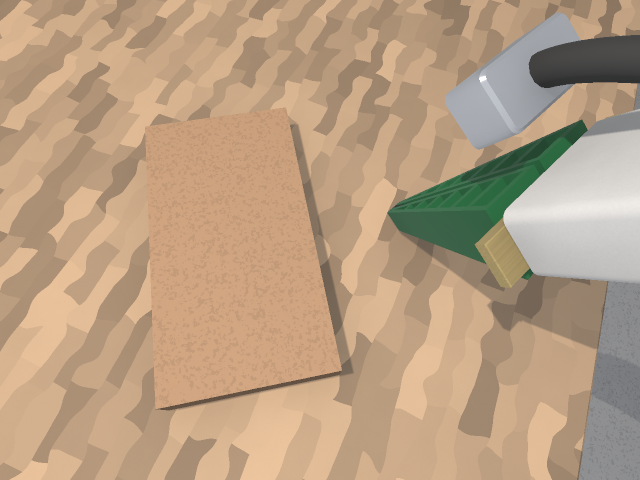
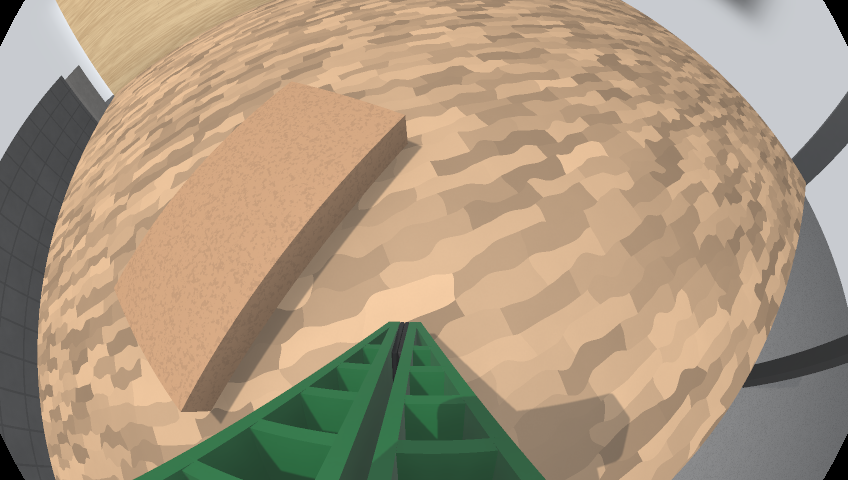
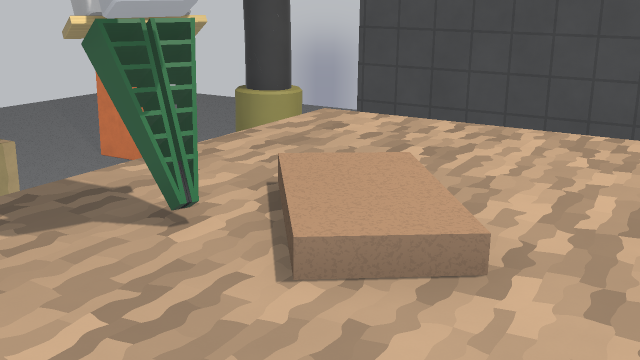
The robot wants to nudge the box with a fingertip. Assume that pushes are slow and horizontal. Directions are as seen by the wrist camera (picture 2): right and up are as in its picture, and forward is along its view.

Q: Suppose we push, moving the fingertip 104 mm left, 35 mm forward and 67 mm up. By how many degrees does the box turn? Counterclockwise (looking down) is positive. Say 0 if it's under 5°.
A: 14

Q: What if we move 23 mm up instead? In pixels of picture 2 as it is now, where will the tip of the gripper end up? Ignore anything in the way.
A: (404, 285)

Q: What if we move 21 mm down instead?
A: (406, 384)
